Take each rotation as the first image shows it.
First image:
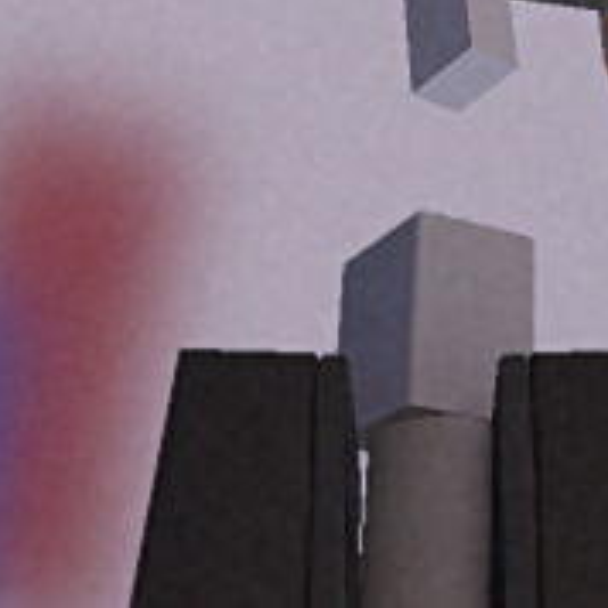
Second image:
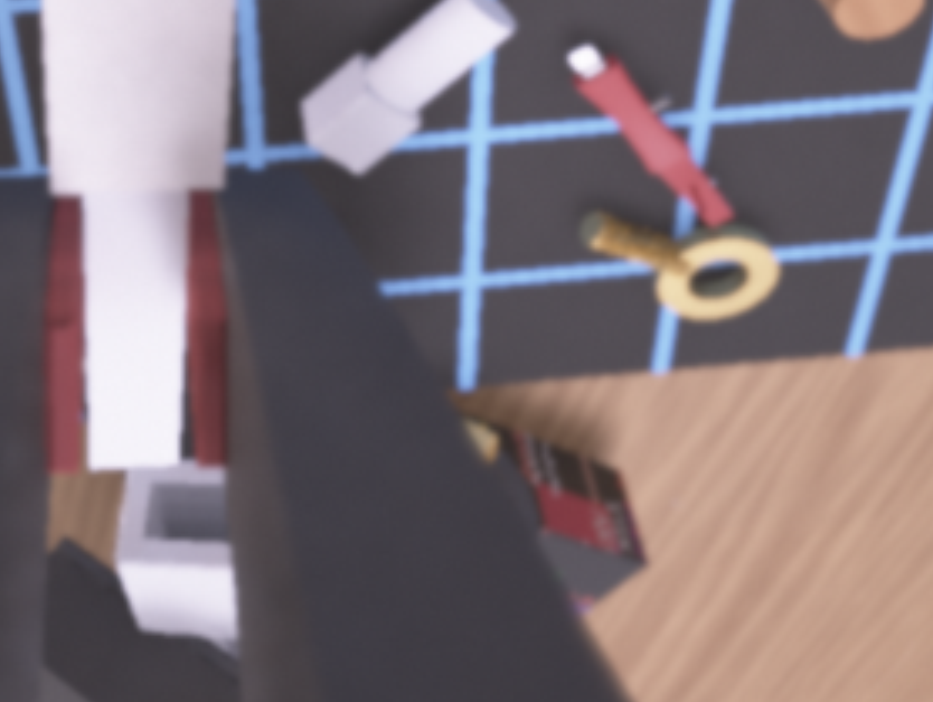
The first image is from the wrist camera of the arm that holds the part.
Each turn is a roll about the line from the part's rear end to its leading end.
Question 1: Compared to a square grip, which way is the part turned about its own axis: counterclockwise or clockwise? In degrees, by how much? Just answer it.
Clockwise, 29.0°
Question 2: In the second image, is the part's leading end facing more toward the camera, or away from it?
Toward
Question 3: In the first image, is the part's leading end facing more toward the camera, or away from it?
Away
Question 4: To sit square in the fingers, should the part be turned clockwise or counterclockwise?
Counterclockwise
